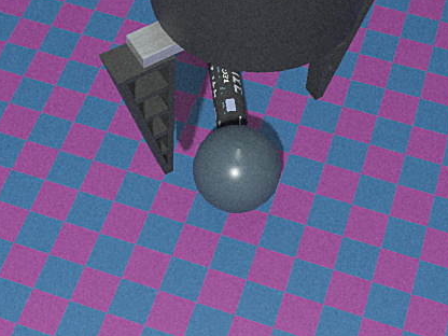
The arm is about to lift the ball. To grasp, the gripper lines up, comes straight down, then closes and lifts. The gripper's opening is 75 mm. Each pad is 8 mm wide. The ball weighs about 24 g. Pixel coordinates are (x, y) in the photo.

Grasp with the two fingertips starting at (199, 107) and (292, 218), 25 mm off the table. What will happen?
It's held firmly, and lifts cleanly.
